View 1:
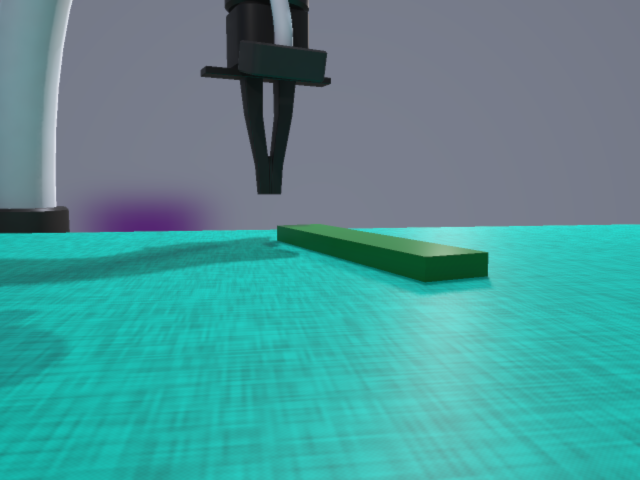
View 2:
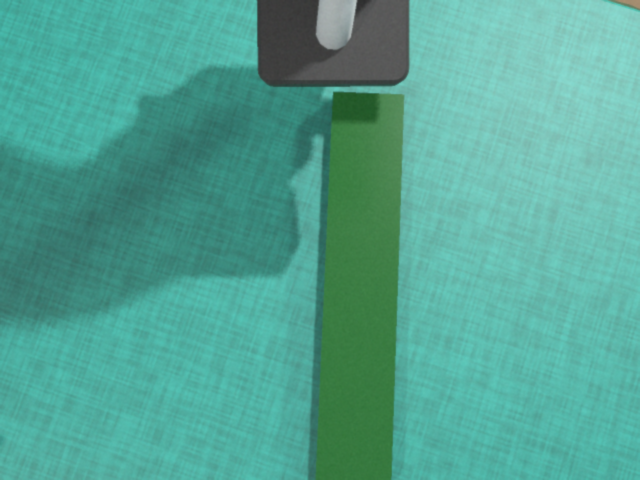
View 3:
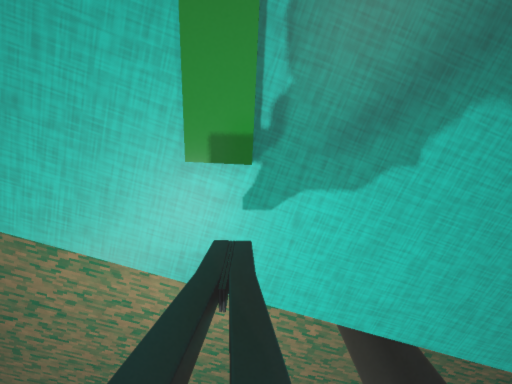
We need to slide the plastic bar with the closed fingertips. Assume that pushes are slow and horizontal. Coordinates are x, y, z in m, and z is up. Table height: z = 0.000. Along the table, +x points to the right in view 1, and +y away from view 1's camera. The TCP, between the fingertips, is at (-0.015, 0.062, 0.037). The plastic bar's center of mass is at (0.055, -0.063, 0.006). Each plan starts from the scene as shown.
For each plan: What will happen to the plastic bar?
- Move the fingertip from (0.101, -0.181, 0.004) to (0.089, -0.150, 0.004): It slides along with almost no turn.
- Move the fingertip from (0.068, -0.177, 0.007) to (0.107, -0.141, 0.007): It slides, and turns counterclockwise by about 20° (seen from above).
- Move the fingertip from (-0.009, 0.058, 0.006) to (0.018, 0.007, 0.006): It slides along with almost no turn.
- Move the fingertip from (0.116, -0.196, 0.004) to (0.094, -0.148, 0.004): It slides along with almost no turn.
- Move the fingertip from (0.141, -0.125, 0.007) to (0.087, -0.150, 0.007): It slides, and turns clockwise by about 15° (seen from above).
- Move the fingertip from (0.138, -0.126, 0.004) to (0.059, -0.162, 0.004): It slides, and turns clockwise by about 30° (seen from above).
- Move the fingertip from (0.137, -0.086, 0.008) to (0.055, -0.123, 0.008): It slides, and turns clockwise by about 25° (seen from above).
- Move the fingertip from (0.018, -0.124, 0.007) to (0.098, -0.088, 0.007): It slides, and turns counterclockwise by about 30° (seen from above).
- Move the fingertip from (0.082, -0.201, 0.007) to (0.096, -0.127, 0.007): It slides, and turns counterclockwise by about 10° (seen from above).
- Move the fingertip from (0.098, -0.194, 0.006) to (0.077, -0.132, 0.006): It slides along with almost no turn.
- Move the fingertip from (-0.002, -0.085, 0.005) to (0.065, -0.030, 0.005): It slides, and turns clockwise by about 25° (seen from above).
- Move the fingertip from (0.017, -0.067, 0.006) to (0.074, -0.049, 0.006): It slides, and turns clockwise by about 25° (seen from above).
